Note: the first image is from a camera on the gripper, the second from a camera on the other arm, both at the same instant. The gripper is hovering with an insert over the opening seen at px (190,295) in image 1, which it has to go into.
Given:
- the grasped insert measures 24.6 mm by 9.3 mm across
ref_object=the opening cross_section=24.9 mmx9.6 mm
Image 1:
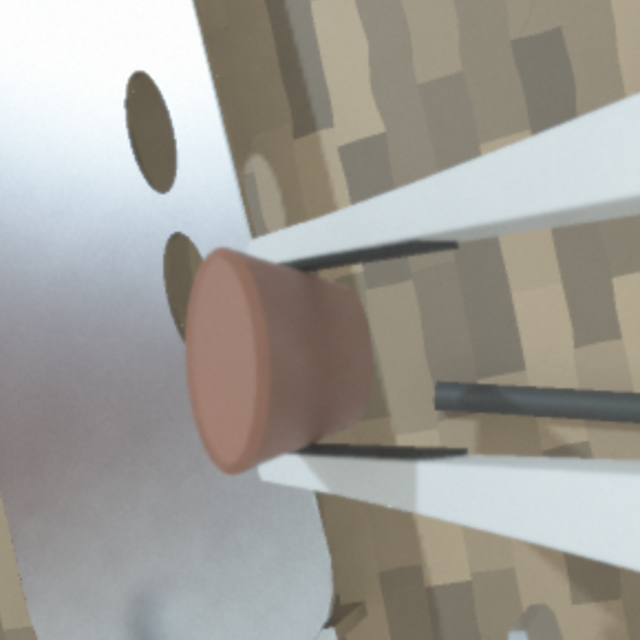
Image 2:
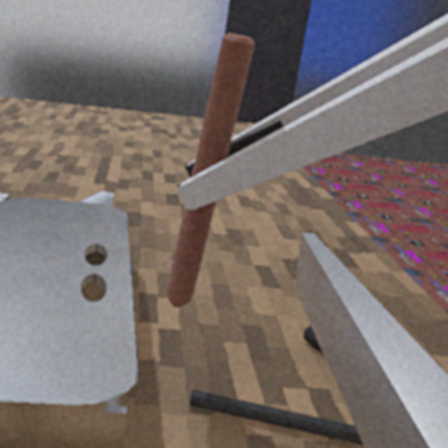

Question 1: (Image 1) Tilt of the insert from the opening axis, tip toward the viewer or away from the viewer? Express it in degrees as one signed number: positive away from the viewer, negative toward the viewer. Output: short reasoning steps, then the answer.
If it were straight, the insert would be seen about 14° from end-on
It's seen about 9° from end-on
Its tail end leans 14 - 9 = 5° toward the viewer, so its tip points away from the viewer
Answer: 5
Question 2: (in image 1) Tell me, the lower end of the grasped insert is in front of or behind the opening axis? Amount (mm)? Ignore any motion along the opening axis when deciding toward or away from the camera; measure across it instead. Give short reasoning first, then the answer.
Image 1: tip at [346, 356], opening at [190, 295]
Image 2: tip at [179, 293], opening at [93, 287]
Let g be the gap along the axis, d the offset away from image 1's camera, and s the offset downward in image 1
s ≈ 9.5 mm
In image 1 it looks -28.0 mm out along the axis: 0.37 g + 0.93 d - 0.05 s = -28.0
In image 2 it looks -0.1 mm out along the axis: 0.91 g + 0.13 d - 0.4 s = -0.1
Solving: g = 8.8 mm, d = -33.1 mm
Answer: in front, 33.1 mm
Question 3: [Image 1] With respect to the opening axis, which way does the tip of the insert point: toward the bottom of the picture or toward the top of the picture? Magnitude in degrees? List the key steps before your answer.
Tip at [346, 356]
50 mm back along its center line: [286, 358]
If it were straight, that would be at [254, 359]
The difference has a component of 2.7 px toward the top of the picture
At about 7.51 px/mm, that's 2.7 / 7.51 = 0.4 mm
Its tail end leans asin(0.4 / 50) = 0° that way
Answer: 0°
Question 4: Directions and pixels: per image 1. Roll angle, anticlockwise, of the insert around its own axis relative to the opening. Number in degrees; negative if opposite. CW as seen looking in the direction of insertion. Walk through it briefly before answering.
Across its tip, its midline runs from [343, 294] to [349, 417]
Matched to the opening, that would run from [331, 296] to [361, 416]
So it's rolled about 11° clockwise
Answer: -11
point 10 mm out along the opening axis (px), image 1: [170, 292]
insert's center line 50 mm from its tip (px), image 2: [213, 147]
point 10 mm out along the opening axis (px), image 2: [95, 262]
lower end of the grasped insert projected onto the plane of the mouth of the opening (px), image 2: [176, 316]
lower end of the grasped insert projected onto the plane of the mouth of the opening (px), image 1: [358, 355]
